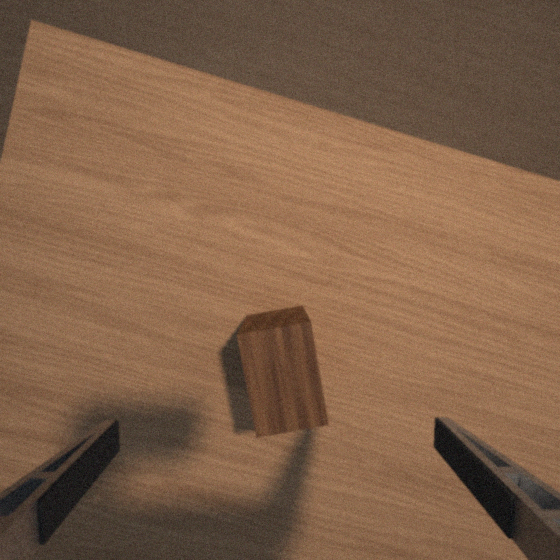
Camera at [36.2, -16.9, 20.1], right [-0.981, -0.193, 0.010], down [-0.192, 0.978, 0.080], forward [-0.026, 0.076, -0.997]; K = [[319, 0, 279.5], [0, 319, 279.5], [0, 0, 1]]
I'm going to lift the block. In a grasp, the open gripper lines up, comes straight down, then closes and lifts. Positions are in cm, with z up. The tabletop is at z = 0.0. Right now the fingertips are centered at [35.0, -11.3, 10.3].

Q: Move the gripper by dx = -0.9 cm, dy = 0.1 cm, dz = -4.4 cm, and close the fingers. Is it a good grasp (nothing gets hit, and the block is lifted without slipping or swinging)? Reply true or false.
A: false

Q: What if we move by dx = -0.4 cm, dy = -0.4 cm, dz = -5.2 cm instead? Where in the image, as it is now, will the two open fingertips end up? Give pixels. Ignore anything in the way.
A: [182, 368] and [390, 366]

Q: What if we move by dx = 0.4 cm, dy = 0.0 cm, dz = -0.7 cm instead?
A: [117, 420] and [410, 418]
